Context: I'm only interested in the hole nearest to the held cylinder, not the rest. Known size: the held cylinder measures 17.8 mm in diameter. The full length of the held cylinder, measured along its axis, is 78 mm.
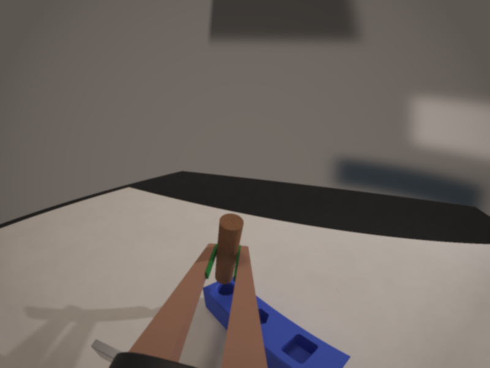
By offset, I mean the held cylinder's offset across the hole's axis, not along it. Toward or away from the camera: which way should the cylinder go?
Toward the camera
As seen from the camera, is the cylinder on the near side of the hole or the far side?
far
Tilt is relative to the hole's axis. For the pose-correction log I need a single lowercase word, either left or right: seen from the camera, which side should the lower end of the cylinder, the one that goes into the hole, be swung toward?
right
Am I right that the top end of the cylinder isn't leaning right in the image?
No
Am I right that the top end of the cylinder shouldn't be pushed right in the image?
Yes
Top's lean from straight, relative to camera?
19° toward the camera.
